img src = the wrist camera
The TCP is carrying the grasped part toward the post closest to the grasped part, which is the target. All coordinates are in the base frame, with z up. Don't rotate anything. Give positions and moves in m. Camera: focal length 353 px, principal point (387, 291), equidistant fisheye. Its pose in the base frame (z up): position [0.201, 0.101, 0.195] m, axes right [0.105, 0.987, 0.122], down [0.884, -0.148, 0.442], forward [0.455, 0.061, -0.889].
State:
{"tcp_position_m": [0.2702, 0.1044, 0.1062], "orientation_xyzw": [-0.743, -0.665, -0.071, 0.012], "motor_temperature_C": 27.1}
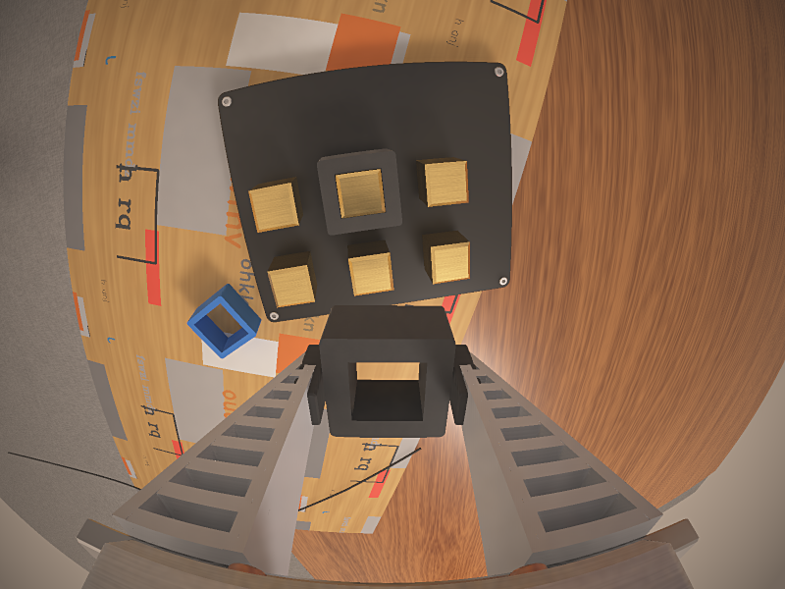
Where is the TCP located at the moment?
[0.2702, 0.1044, 0.1062]
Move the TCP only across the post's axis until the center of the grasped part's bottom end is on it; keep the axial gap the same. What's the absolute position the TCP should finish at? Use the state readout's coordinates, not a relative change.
[0.2703, 0.1044, 0.1062]
